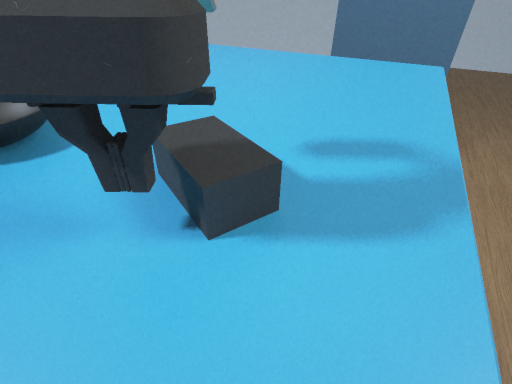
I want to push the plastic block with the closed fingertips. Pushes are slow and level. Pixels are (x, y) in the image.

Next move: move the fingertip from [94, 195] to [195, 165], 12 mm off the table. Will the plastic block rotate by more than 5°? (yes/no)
yes
